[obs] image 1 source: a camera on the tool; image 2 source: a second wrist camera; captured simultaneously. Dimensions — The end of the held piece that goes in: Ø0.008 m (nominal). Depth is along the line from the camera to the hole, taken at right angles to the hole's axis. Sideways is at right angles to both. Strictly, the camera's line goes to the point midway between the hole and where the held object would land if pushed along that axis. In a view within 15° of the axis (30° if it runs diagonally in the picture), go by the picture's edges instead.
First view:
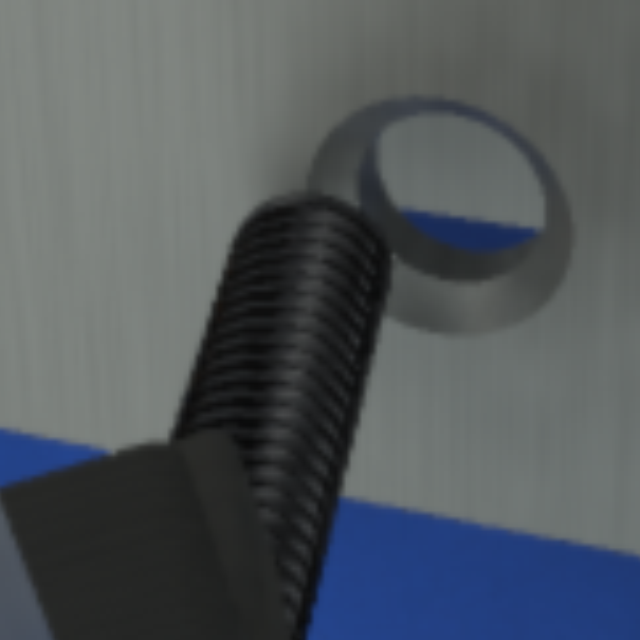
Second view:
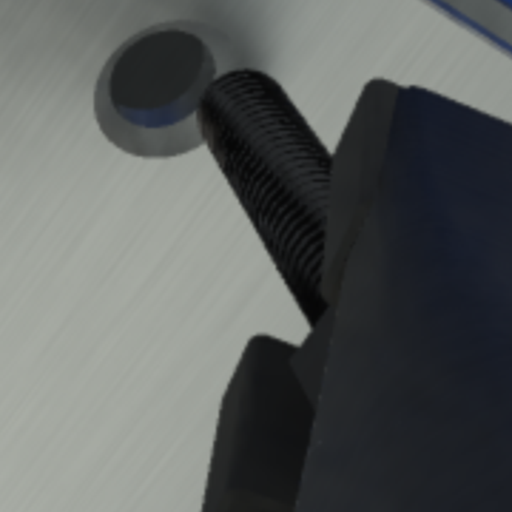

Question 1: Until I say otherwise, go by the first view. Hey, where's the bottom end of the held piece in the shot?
[312, 257]

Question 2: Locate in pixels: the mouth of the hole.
[437, 218]

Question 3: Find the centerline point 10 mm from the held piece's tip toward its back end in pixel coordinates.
[277, 382]

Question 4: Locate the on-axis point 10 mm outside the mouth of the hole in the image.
[365, 329]

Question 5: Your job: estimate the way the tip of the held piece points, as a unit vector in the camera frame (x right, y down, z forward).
[0.29, -0.62, 0.73]

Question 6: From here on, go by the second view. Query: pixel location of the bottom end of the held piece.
[241, 111]

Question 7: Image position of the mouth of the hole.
[170, 90]

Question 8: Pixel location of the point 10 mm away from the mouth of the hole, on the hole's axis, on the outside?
[212, 154]

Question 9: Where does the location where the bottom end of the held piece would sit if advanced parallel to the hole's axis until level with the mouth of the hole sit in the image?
[232, 98]

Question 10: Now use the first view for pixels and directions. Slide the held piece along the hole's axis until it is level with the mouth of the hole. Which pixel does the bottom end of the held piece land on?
[328, 235]

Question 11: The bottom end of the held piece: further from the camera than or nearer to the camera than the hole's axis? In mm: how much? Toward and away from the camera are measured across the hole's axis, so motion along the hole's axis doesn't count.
4.2 mm further

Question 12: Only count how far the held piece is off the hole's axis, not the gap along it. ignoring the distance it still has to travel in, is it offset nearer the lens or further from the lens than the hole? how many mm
further from the lens, 4.2 mm

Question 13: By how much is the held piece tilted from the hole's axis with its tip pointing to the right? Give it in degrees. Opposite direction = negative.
-11

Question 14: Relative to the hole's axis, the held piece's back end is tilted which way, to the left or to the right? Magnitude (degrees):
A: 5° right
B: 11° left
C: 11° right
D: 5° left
C

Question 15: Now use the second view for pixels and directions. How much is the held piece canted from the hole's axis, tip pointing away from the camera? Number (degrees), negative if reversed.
11

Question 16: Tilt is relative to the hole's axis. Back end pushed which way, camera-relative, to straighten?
Away from the camera.
